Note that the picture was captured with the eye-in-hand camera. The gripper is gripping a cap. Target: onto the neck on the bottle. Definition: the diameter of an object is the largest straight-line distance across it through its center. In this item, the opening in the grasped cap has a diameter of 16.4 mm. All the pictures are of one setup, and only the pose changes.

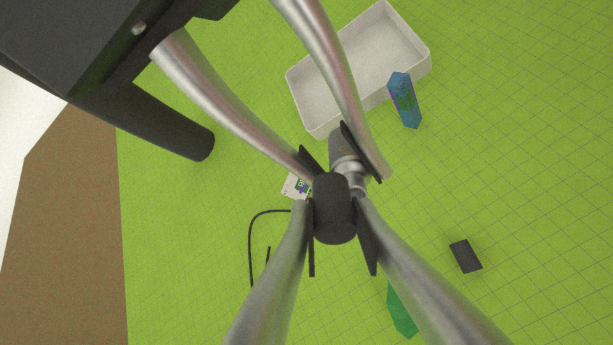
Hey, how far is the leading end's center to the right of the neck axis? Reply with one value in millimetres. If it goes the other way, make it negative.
-12.0

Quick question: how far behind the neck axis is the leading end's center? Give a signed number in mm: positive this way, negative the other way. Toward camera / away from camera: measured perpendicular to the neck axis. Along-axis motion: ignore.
-10.8
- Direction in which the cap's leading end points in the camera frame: [0.00, -0.67, 0.74]

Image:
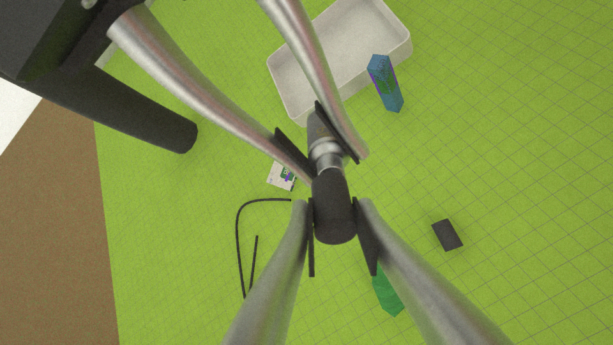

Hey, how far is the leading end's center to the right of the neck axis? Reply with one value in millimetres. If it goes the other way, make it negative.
-2.0

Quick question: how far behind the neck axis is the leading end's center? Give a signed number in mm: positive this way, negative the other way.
-0.8
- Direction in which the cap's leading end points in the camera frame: [-0.03, -0.65, 0.76]

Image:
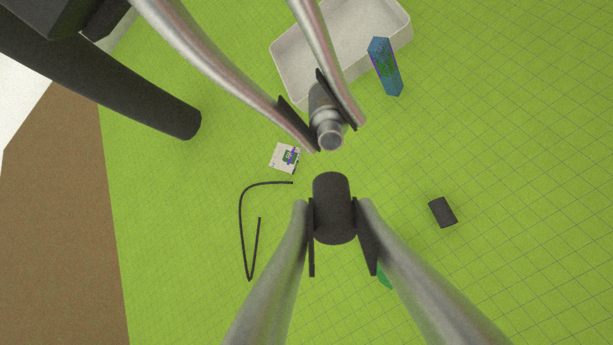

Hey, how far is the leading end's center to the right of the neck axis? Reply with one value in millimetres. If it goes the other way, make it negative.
-3.0

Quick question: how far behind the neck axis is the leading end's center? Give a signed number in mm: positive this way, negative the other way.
5.8
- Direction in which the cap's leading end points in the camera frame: [0.00, -0.71, 0.70]

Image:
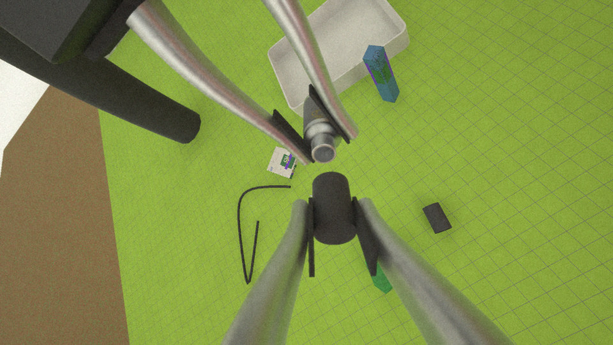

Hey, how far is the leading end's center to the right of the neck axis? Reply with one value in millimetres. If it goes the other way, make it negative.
1.8

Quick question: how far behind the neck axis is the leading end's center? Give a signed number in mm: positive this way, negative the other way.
-1.8
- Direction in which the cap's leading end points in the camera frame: [-0.01, -0.68, 0.73]

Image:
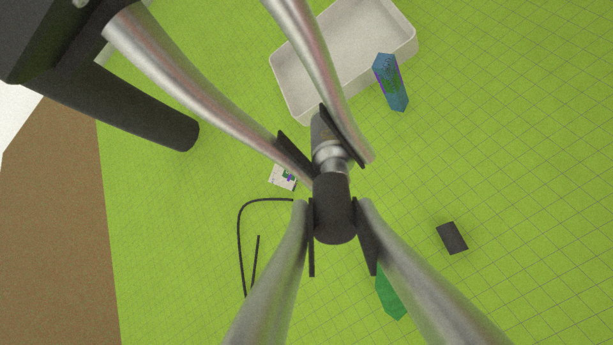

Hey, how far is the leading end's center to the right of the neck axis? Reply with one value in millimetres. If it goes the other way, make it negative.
-3.3
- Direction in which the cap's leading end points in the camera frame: [0.00, -0.67, 0.74]

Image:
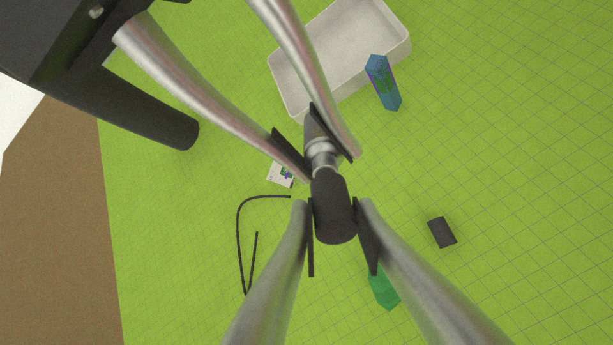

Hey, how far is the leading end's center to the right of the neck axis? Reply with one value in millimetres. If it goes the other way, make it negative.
0.6

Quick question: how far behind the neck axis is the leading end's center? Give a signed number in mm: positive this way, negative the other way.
-4.2
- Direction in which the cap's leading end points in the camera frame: [-0.07, -0.65, 0.75]

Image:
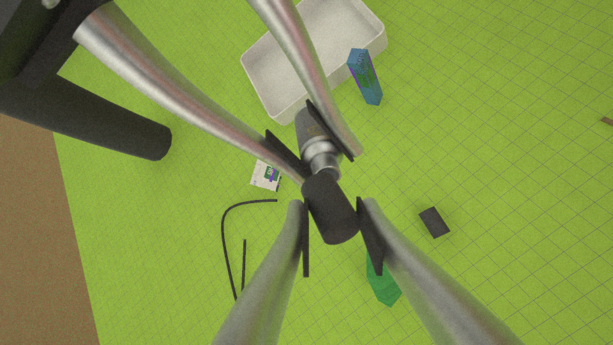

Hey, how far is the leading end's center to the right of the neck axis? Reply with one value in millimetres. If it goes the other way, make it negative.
-6.2

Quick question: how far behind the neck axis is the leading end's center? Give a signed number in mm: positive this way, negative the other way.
0.1
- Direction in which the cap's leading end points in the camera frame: [-0.34, -0.64, 0.69]

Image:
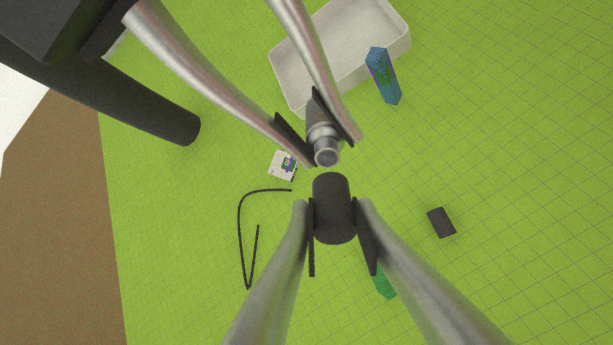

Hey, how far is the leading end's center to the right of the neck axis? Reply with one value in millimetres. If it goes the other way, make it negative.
0.0

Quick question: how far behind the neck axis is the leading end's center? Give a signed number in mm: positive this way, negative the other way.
0.0
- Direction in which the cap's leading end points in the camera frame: [0.00, -0.67, 0.74]
